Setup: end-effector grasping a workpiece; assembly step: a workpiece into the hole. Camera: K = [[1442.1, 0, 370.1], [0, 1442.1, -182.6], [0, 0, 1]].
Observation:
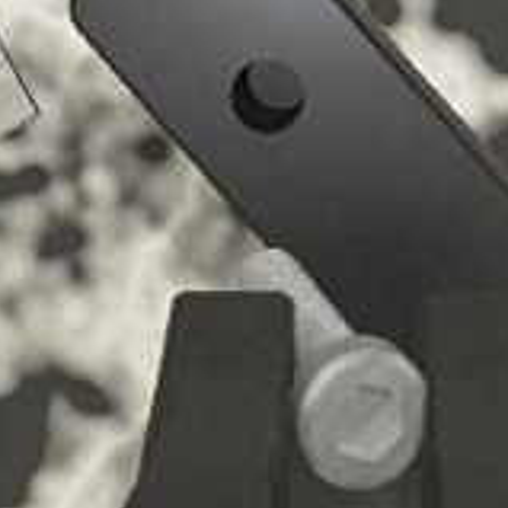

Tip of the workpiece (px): (268, 280)
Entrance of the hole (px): (267, 96)
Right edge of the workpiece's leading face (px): (299, 278)
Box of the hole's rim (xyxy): [230, 58, 304, 133]
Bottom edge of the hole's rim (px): (267, 133)
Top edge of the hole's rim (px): (268, 58)
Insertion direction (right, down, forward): [0.00, 0.09, 1.00]
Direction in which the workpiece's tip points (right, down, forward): [-0.25, 0.05, 0.97]
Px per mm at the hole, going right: 9.9

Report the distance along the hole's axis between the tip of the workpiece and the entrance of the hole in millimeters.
Hard to tell from nearly end-on: roughly 8 to 24 mm. A side view would settle it.
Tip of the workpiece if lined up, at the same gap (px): (259, 108)
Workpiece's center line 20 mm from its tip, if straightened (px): (251, 339)

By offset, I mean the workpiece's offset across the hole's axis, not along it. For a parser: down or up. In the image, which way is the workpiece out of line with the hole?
down

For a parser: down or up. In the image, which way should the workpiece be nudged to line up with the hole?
up
